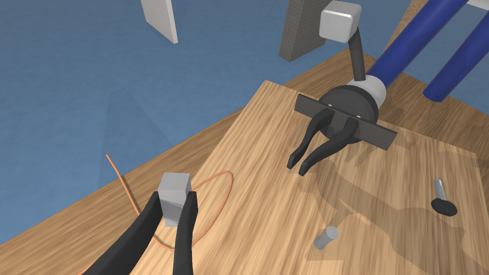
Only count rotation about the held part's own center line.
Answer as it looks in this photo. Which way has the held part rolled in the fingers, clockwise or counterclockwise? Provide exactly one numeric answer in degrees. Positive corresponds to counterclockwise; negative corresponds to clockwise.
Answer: -4
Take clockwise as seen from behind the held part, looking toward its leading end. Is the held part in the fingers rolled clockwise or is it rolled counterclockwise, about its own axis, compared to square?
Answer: clockwise
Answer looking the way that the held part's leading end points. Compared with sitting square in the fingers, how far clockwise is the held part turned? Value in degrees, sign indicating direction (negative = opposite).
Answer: +4
